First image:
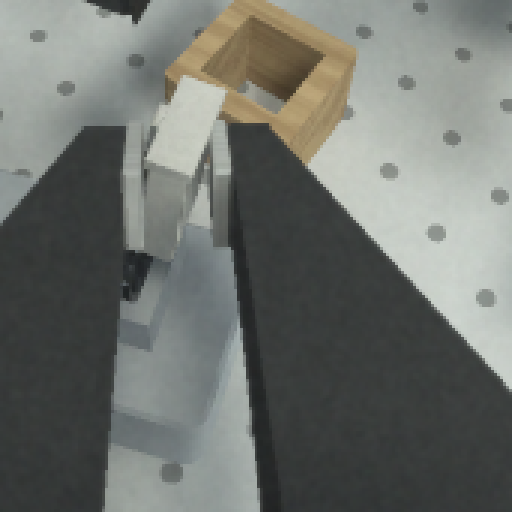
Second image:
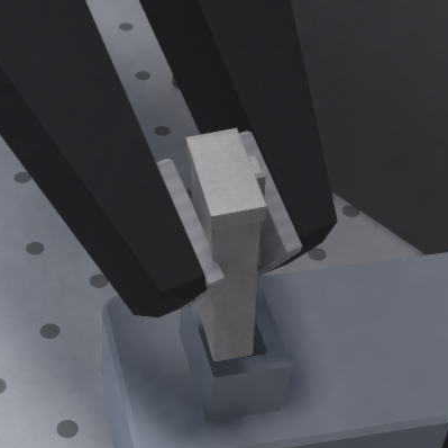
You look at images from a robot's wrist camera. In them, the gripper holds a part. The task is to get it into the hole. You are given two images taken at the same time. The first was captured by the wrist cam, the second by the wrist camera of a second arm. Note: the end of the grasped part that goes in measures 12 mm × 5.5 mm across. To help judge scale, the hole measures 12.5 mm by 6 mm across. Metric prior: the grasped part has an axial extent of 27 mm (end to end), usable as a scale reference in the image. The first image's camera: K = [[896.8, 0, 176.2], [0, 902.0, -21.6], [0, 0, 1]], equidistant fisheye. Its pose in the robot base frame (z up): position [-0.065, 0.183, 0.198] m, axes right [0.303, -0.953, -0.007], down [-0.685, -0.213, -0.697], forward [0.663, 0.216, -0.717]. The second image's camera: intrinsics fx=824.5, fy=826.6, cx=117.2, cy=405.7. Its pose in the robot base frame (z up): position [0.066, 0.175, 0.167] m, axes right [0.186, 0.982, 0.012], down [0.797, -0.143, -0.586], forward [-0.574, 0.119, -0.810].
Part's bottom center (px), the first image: (166, 222)
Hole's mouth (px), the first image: (130, 262)
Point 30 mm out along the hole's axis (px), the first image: (118, 155)
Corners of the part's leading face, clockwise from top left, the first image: (162, 183), (197, 196), (169, 263), (134, 250)
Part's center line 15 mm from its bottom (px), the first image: (177, 172)
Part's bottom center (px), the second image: (223, 325)
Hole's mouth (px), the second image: (236, 324)
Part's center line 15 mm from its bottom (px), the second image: (224, 247)
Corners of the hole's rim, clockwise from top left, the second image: (206, 296), (244, 291), (268, 353), (228, 359)
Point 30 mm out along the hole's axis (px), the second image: (269, 154)
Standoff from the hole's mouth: 6.1 mm
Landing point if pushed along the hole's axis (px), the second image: (218, 354)
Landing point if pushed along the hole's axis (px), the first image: (166, 241)
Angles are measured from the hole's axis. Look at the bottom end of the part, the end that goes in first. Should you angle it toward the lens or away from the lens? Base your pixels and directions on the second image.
toward
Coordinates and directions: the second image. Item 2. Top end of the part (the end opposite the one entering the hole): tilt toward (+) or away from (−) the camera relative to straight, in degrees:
2.8°
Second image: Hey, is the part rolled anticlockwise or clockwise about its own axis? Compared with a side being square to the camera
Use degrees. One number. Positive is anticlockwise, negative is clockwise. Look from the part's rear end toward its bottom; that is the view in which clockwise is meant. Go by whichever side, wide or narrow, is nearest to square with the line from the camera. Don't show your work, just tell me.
13.2
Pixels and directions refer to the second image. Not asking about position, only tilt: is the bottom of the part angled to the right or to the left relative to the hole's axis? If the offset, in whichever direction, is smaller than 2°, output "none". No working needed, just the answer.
Right
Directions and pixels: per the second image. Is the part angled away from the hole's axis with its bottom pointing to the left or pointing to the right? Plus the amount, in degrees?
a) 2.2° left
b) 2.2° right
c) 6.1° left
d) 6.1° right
d
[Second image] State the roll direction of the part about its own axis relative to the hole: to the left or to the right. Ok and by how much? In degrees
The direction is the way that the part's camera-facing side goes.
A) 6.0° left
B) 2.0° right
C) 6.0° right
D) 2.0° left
D
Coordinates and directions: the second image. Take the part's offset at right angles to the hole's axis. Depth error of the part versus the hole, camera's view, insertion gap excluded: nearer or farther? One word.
nearer
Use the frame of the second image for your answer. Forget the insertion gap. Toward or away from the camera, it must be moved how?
Away from the camera
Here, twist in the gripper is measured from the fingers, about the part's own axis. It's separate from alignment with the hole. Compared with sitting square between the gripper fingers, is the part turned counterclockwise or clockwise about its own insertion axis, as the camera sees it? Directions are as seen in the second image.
Clockwise
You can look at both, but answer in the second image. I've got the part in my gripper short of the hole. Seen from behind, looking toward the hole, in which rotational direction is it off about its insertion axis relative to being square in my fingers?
Clockwise
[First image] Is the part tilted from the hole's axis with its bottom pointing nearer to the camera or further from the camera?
Further
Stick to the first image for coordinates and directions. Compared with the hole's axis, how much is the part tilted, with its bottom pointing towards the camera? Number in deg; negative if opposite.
-2.3
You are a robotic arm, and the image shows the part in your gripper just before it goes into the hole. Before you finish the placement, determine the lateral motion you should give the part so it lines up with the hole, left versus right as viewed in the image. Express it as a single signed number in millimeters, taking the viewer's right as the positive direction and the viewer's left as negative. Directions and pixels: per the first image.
-5.7 mm
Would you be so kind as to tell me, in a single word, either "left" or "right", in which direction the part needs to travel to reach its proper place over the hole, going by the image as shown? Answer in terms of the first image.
left
